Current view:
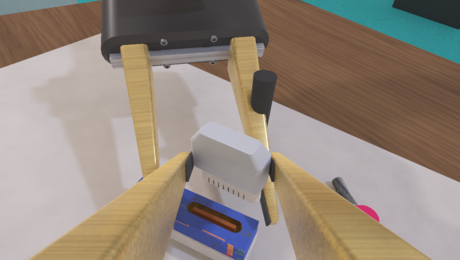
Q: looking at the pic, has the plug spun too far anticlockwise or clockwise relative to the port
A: clockwise

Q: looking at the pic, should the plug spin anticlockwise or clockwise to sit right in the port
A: anticlockwise

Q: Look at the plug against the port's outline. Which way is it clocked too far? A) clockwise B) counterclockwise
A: A

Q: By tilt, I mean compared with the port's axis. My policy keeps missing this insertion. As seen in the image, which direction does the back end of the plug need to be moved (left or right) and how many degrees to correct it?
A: Right, 3.4 degrees

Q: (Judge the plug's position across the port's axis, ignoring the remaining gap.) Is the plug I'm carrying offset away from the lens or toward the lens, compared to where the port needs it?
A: It's offset away from the lens.

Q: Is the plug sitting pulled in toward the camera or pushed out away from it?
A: Pushed out away from the camera, 1.0 mm.

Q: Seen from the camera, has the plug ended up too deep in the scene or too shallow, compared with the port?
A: Too deep

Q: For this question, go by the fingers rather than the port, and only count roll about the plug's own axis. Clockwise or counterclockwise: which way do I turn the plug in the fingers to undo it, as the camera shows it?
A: counterclockwise

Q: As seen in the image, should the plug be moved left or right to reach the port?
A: Left
